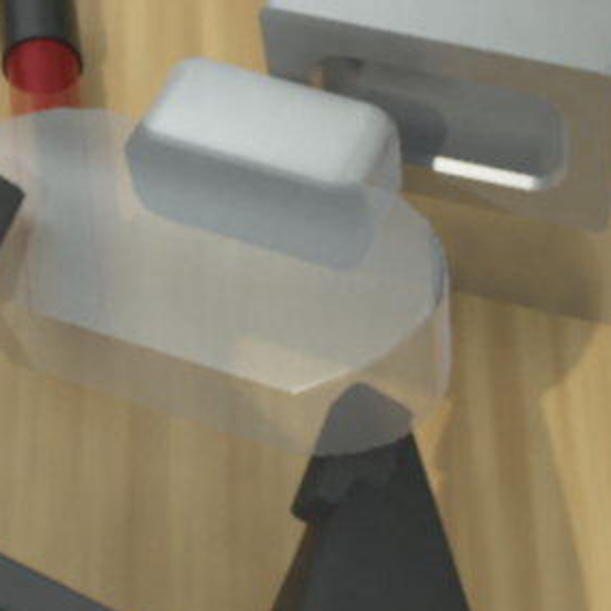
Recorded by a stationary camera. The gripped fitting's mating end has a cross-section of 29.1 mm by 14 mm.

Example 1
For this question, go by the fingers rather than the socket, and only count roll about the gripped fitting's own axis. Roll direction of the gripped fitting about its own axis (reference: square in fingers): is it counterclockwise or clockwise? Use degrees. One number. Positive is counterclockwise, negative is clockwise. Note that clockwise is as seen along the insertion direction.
+31
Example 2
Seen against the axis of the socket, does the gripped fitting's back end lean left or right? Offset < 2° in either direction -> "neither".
Left
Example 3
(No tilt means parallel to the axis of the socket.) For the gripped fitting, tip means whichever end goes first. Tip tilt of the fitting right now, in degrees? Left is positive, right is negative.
-5°
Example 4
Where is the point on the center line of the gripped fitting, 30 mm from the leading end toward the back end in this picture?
(183, 311)
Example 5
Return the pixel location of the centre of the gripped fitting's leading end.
(291, 120)
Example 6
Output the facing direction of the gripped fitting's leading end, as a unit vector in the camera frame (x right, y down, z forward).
[0.35, -0.82, 0.46]
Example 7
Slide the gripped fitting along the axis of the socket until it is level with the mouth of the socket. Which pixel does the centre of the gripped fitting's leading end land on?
(305, 87)
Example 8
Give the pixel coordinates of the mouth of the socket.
(439, 124)
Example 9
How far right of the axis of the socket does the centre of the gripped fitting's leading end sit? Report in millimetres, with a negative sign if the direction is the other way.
-16
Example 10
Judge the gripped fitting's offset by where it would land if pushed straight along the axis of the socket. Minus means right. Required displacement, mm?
-16 mm
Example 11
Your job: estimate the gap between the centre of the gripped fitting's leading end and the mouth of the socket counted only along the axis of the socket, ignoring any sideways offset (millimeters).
5 mm
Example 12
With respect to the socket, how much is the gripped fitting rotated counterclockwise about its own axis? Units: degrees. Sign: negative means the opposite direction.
0
